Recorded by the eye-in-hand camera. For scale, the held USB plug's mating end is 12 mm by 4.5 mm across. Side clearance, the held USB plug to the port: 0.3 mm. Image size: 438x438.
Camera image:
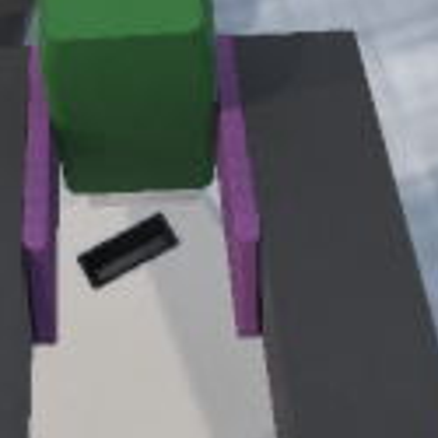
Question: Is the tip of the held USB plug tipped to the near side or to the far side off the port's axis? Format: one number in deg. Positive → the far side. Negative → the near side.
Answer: 0.4
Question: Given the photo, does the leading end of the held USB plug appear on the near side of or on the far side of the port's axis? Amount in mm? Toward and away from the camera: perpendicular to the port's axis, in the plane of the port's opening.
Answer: Near side, 2.2 mm
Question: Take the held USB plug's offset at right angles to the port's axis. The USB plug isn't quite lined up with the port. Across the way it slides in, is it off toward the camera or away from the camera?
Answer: toward
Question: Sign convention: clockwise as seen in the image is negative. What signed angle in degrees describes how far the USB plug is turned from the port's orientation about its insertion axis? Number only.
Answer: -26.9
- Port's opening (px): [127, 250]
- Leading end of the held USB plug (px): [141, 186]
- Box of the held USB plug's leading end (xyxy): [87, 164, 197, 208]
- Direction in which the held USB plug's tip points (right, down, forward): [0.10, 0.46, 0.88]
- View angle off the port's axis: 18.5°
